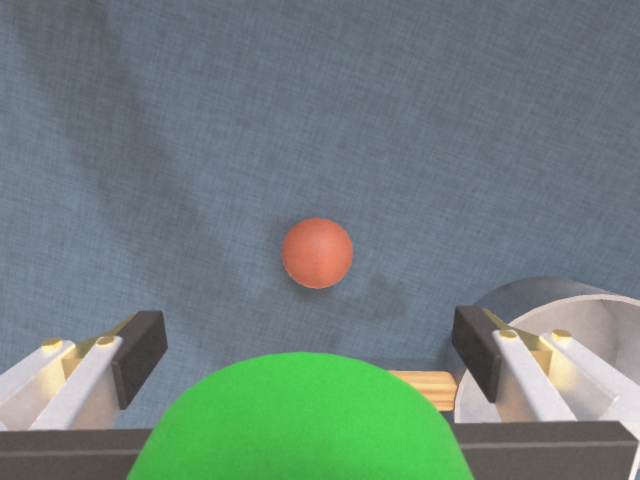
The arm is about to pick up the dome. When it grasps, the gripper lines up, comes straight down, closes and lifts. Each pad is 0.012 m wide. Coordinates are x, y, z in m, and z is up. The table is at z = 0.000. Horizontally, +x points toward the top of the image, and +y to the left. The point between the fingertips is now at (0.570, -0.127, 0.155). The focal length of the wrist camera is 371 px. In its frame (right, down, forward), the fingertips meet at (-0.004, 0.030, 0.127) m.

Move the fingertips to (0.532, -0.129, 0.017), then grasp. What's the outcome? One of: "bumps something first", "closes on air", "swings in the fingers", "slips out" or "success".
slips out

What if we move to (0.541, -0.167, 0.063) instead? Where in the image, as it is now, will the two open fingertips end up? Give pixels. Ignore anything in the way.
(298, 294) and (460, 291)

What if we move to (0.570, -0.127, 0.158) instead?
(162, 335) and (456, 330)

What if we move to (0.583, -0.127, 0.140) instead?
(178, 278) and (441, 274)

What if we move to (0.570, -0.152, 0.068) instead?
(271, 250) and (443, 248)

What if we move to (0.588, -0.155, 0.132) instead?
(257, 257) and (509, 253)

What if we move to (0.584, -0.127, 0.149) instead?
(167, 285) and (451, 280)

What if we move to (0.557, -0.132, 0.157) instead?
(184, 366) and (466, 362)
